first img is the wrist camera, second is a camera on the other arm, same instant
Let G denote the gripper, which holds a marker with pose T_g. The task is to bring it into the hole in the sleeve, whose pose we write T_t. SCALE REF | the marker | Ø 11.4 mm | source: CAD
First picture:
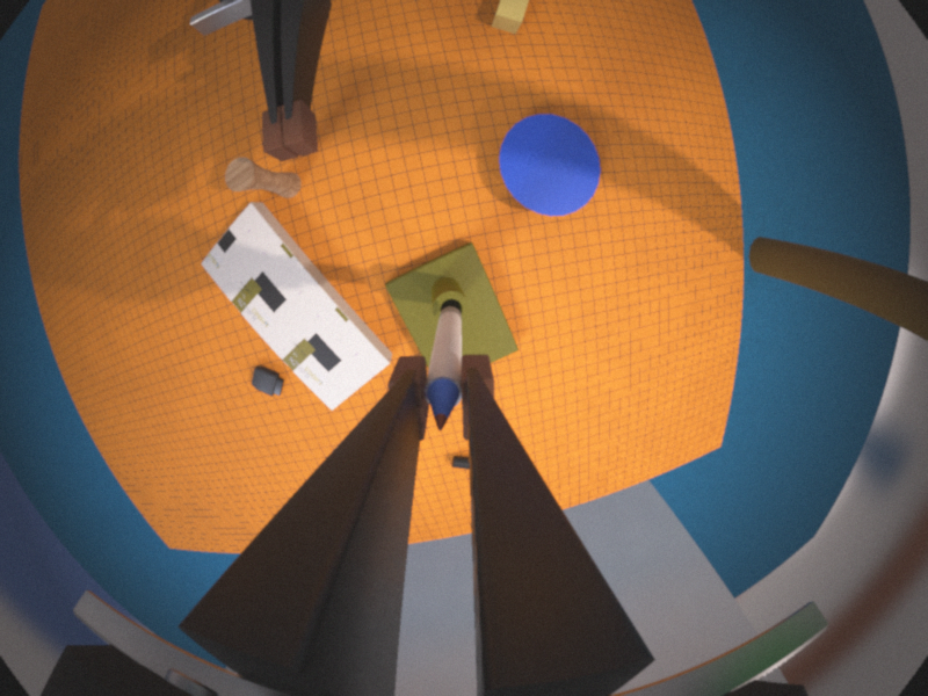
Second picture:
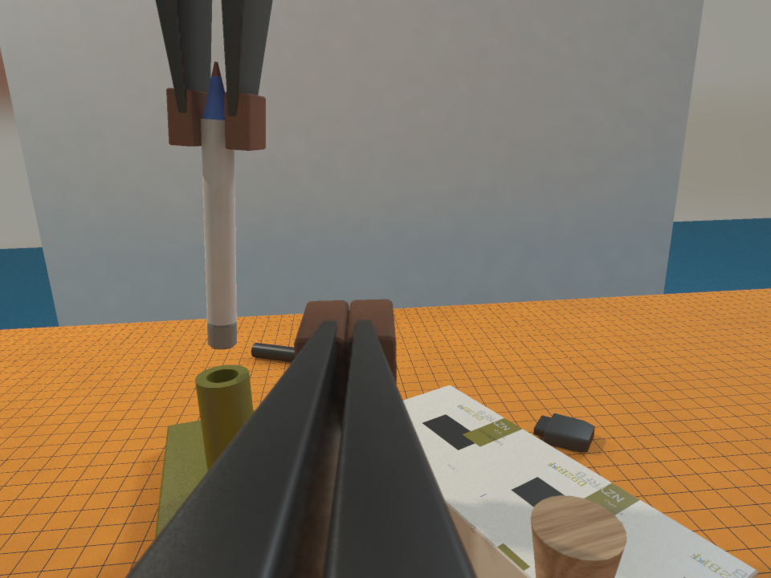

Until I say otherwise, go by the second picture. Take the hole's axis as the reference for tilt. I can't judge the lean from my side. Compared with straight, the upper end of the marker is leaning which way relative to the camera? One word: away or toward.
toward
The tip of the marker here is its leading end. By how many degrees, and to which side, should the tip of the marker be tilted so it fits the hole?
5° to the right
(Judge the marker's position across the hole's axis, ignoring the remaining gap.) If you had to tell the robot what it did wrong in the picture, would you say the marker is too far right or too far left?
I'd say it's too far right.
